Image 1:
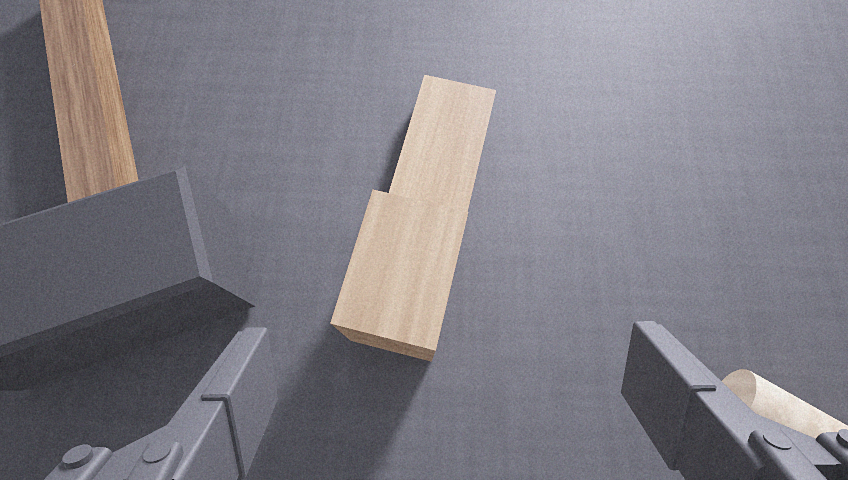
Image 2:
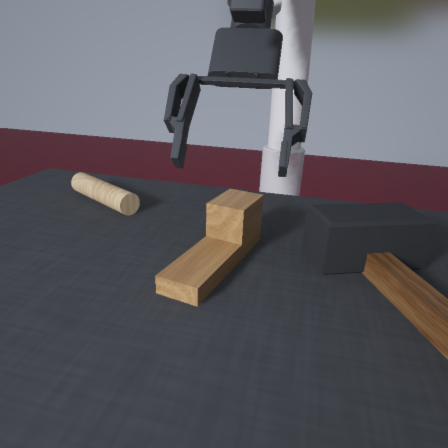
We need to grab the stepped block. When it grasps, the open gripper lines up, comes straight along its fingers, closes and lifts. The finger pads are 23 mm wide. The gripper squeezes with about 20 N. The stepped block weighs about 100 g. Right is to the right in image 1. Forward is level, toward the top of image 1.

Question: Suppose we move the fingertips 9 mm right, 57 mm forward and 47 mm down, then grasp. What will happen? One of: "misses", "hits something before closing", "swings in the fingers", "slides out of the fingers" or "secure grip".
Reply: secure grip
